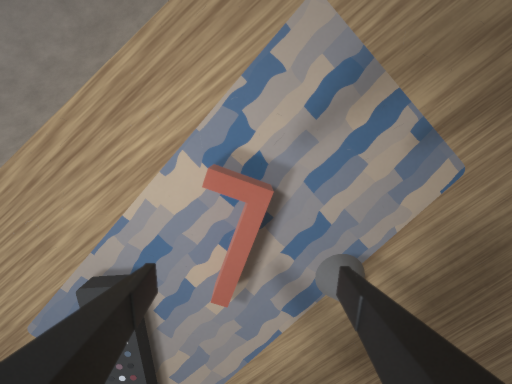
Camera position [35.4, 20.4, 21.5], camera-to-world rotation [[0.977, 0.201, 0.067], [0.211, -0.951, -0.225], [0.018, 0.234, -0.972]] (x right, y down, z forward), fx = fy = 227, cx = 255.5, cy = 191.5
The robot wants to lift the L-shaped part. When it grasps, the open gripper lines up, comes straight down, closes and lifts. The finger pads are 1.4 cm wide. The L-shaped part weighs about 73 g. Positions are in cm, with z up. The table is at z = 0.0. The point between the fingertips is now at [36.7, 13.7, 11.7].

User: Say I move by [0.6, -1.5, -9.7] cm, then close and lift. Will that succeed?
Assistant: Yes.
